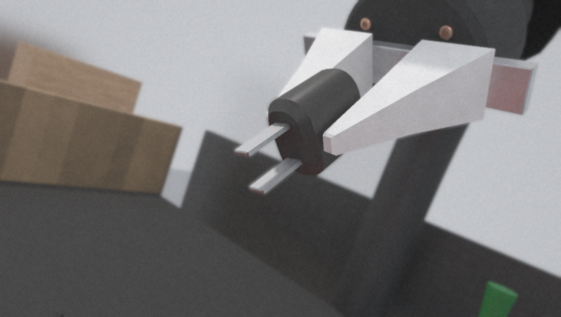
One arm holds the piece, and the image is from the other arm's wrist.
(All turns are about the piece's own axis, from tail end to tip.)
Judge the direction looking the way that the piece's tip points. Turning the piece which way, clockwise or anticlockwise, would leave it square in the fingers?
anticlockwise
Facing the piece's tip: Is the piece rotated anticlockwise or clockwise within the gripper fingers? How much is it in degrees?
13° anticlockwise
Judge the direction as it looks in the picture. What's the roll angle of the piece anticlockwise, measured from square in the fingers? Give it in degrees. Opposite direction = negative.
13
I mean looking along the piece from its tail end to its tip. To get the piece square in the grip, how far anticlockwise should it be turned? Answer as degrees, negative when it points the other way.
13
